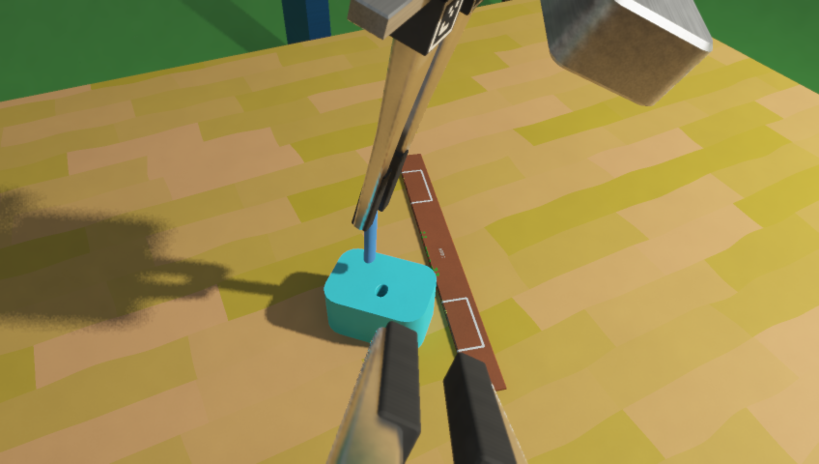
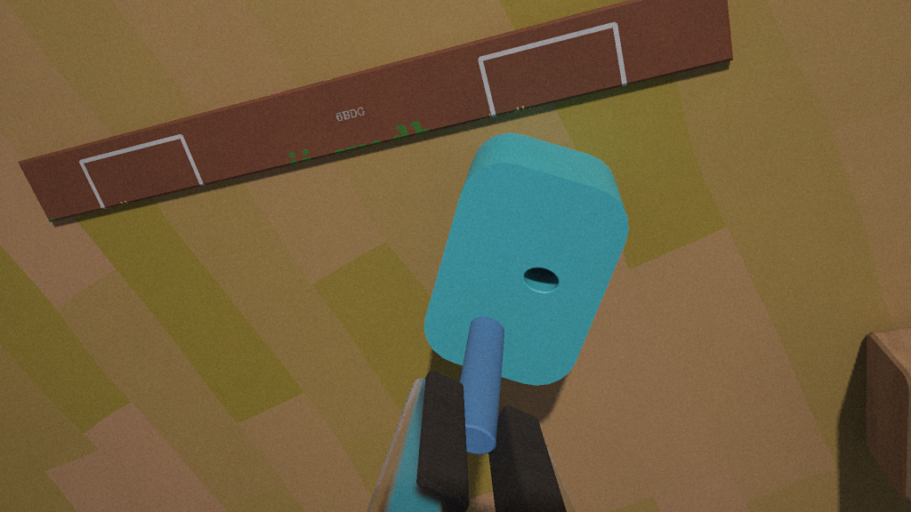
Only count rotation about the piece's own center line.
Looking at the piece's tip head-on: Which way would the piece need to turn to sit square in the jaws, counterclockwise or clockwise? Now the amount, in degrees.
Counterclockwise, 5.6°
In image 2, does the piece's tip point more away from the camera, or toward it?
Away
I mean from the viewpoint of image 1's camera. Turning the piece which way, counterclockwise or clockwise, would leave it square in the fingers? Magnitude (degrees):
Clockwise, 5.6°
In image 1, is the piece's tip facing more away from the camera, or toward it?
Away
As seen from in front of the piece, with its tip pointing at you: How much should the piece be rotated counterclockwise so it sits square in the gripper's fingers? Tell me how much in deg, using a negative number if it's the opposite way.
5.6
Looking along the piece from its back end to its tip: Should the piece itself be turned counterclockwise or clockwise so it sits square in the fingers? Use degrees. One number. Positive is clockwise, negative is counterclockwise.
5.6
